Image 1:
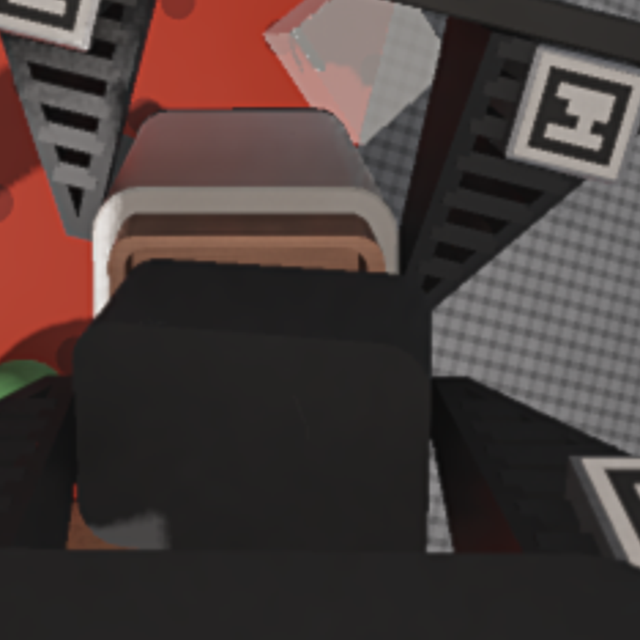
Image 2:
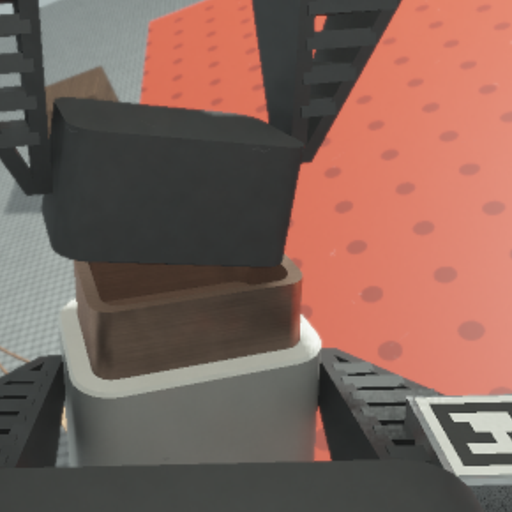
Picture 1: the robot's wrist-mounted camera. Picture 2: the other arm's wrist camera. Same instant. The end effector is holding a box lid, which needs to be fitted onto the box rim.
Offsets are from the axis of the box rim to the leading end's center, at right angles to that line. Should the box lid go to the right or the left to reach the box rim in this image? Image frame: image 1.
The left

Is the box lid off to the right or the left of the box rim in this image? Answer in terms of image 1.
The right

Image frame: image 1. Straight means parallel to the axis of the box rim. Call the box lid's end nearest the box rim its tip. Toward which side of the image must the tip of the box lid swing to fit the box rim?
Left

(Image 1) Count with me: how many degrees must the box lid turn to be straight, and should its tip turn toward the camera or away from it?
3 degrees, away from the camera.

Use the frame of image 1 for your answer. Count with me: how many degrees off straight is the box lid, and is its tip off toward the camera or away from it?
3 degrees, toward the camera.

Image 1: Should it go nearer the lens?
Yes

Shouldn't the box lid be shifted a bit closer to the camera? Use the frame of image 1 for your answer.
Yes

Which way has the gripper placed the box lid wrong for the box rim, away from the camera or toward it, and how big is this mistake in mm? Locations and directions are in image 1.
Away from the camera, 4 mm.
